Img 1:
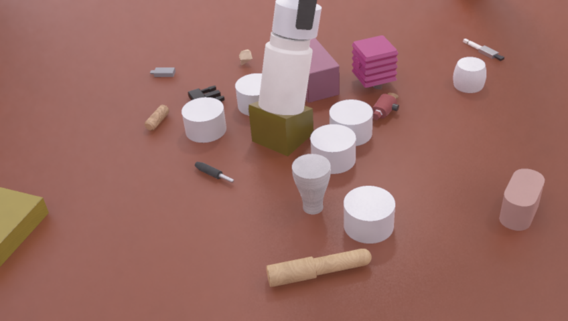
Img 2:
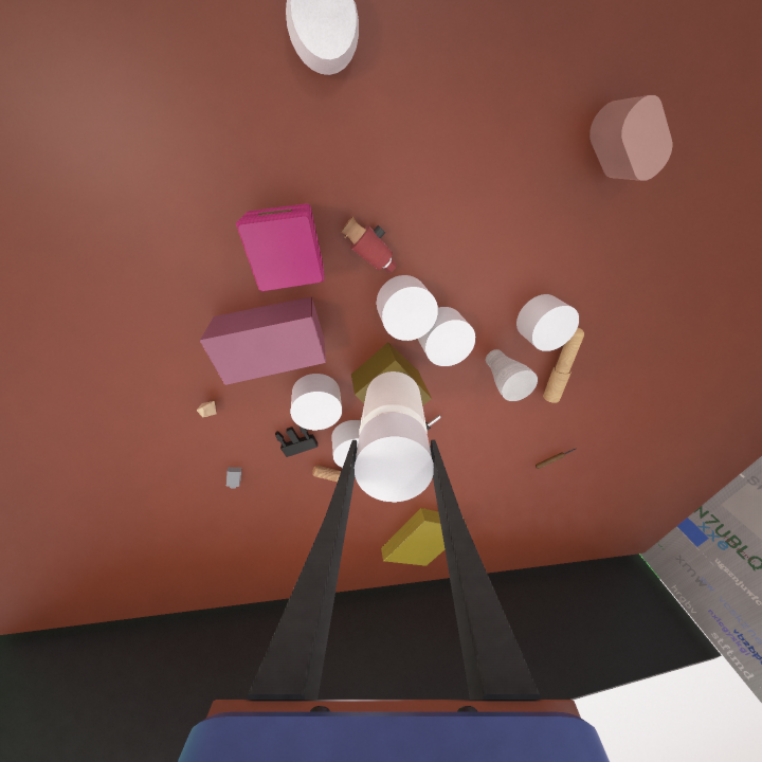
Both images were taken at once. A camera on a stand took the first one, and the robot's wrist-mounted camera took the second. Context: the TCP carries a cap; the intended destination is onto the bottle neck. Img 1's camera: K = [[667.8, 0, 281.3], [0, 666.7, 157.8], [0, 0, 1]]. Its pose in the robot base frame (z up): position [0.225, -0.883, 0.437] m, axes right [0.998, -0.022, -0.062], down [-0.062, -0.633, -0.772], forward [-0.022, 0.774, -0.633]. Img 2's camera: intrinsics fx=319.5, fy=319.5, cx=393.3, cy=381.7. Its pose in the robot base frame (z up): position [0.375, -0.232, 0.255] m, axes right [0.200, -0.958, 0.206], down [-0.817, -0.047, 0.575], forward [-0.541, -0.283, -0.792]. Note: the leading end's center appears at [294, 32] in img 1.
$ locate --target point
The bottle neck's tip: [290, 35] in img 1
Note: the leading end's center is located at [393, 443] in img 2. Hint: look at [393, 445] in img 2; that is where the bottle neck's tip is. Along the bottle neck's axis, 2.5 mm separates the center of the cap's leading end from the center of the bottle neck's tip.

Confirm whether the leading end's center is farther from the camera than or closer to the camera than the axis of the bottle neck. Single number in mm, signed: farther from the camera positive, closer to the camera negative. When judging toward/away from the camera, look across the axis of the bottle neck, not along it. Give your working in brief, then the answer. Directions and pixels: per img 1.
Img 1: leading end at [294, 32], bottle neck at [290, 35]
Img 2: leading end at [393, 443], bottle neck at [393, 445]
Let g be the gap along the axis, d the offset away from img 1's camera, and s the offset to the right in img 1
s ≈ 3.4 mm
In img 1 it looks 2.6 mm out along the axis: 0.97 g + 0.24 d = 2.6
In img 2 it looks 0.2 mm across the axis (right is positive): -0.97 d + 0.25 s = 0.2
Solving: g = 2.5 mm, d = 0.7 mm
Final answer: 0.7
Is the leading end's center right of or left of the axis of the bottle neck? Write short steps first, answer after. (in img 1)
Leading end at [294, 32], bottle neck at [290, 35]
Gap along the axis ≈ 2.5 mm
Pushed straight on, it lands at [294, 35]
Its miss has a component of 3.4 px right
Scale that way ≈ 1.01 px/mm
Offset = 3.4 / 1.01 = 3.4 mm
Final answer: right
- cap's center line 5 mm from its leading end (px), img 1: [295, 27]
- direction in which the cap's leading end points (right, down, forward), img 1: [-0.13, 0.89, 0.43]
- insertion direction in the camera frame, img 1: [-0.13, 0.90, 0.42]
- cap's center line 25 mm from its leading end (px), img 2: [393, 467]
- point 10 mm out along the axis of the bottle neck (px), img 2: [393, 454]
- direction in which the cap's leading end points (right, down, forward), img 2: [-0.02, -0.38, 0.93]
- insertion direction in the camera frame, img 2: [0.00, -0.38, 0.93]
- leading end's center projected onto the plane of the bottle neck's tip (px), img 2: [393, 440]
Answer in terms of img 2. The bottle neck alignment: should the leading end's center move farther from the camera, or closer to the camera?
farther
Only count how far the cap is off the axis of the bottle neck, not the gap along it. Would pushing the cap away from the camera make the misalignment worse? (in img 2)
No
